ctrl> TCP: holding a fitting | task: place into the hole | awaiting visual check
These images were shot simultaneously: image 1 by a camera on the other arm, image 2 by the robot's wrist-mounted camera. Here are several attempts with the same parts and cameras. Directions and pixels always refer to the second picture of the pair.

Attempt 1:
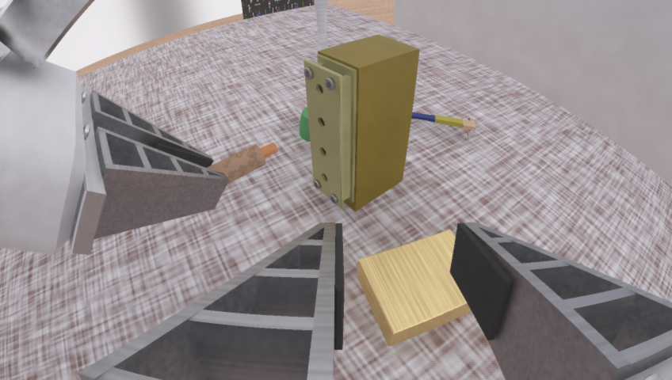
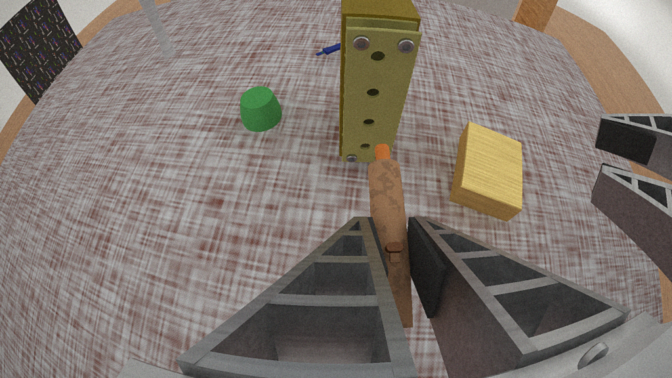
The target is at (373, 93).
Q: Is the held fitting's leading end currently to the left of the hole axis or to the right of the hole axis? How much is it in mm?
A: Right, 1.1 mm
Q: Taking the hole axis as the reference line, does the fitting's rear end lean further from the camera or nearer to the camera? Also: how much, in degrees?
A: 0.0°
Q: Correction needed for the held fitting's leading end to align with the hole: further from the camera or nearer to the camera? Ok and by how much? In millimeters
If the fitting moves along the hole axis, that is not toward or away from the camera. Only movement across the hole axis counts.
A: Nearer, 0.9 mm
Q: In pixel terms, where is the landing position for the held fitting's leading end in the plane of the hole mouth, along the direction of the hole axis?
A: (375, 94)
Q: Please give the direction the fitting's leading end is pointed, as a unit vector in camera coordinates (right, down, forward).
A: [0.01, -0.88, 0.47]

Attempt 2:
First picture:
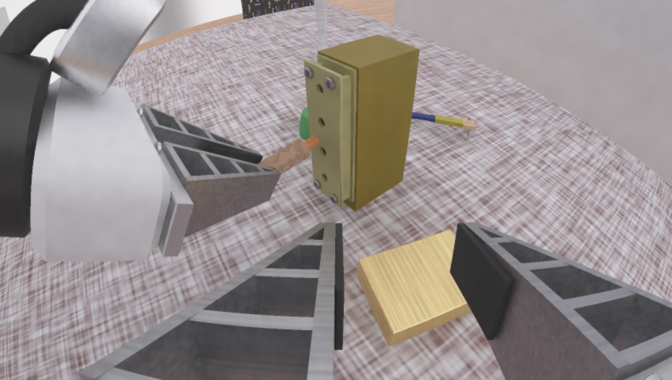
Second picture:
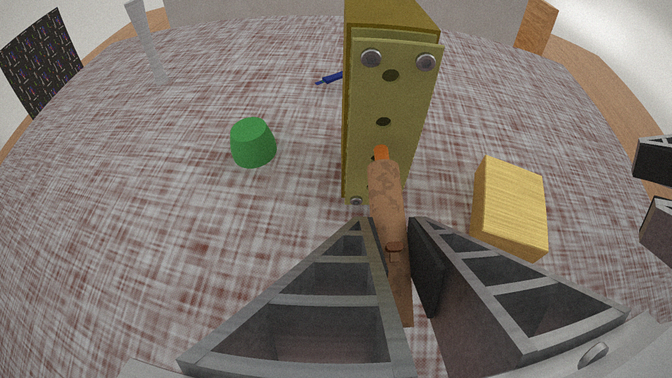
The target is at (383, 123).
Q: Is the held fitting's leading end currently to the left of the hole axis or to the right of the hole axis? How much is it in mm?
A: Left, 2.4 mm
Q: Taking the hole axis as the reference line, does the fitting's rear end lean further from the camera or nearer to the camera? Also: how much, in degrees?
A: Further, 6.5°
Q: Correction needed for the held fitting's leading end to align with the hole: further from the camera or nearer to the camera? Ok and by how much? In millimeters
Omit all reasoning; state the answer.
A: Nearer, 9.2 mm
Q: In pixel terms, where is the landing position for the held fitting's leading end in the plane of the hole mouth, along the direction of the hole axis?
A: (379, 141)
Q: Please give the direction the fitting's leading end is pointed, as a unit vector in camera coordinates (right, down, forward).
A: [0.00, -0.87, 0.49]

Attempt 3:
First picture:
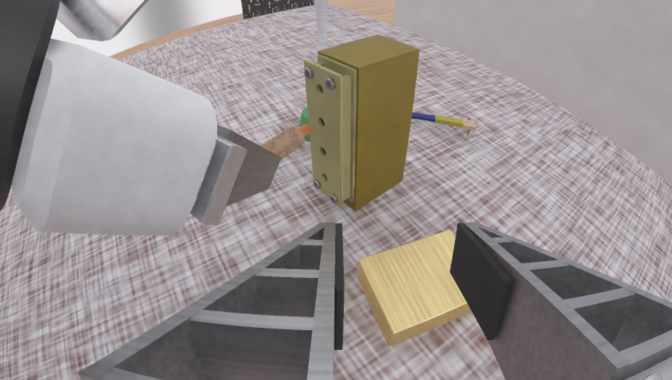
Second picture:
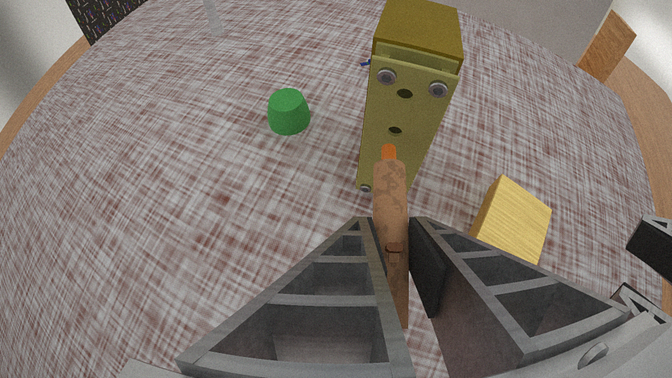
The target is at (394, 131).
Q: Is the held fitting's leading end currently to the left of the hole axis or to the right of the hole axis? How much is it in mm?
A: Left, 1.2 mm
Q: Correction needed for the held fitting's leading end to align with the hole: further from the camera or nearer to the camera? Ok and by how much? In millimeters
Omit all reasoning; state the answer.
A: Nearer, 0.7 mm
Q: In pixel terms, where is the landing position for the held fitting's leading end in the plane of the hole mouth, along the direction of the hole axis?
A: (391, 132)
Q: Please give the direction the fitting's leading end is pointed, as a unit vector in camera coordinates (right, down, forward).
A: [0.07, -0.88, 0.47]

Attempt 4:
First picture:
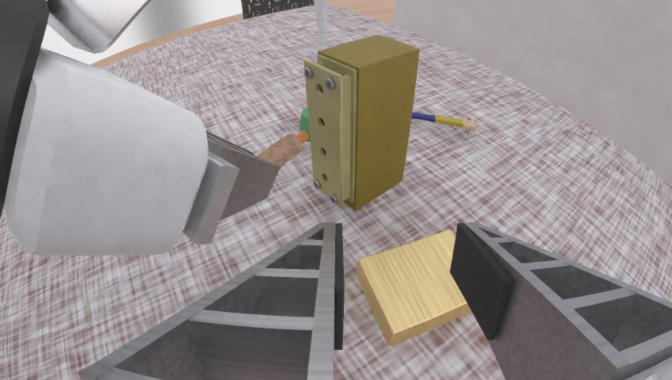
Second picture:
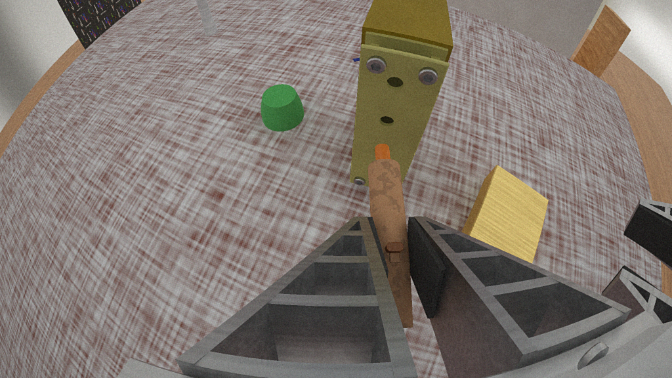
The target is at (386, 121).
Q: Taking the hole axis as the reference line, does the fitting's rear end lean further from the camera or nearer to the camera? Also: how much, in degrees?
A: Nearer, 0.4°
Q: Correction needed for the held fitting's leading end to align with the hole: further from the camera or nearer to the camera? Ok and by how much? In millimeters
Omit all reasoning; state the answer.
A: Nearer, 3.0 mm
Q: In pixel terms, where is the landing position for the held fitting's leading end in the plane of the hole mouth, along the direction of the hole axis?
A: (386, 126)
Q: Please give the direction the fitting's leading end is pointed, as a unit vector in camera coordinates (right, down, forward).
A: [0.01, -0.88, 0.47]

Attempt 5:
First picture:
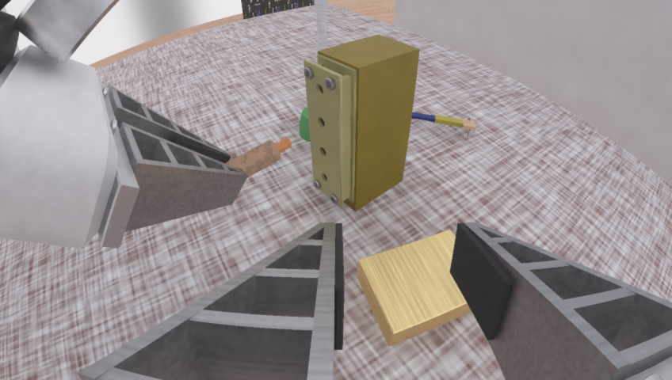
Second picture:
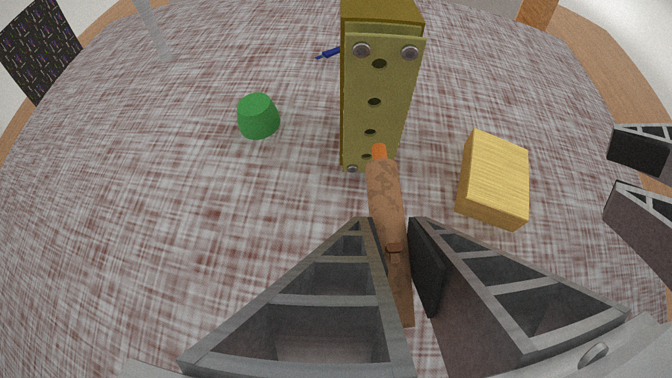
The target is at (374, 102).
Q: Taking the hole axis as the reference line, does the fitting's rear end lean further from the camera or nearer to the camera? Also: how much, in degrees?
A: Further, 1.1°
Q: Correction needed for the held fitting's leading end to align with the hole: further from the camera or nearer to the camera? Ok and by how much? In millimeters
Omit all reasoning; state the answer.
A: Nearer, 2.5 mm
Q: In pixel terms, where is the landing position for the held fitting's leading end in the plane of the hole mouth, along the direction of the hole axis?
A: (374, 107)
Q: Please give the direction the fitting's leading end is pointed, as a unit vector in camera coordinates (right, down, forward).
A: [-0.02, -0.89, 0.46]
